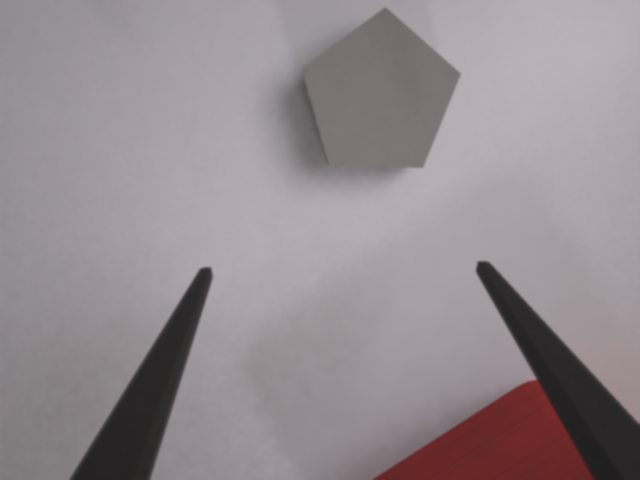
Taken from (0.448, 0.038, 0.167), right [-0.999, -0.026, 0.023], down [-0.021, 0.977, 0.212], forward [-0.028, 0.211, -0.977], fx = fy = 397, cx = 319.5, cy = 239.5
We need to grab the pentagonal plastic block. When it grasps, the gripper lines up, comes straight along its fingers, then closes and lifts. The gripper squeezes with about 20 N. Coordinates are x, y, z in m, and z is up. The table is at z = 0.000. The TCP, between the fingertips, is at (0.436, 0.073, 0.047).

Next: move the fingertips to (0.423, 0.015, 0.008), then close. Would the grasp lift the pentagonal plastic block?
Yes.

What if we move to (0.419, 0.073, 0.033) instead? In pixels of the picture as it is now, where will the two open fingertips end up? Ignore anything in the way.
(271, 260) and (508, 255)

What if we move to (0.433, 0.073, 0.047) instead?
(222, 271) and (487, 265)

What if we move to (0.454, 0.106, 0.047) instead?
(160, 365) and (412, 358)

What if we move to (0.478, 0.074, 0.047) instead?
(77, 272) and (345, 266)

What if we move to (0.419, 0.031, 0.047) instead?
(268, 131) and (551, 127)

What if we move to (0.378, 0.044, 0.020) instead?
(387, 177) and (610, 173)
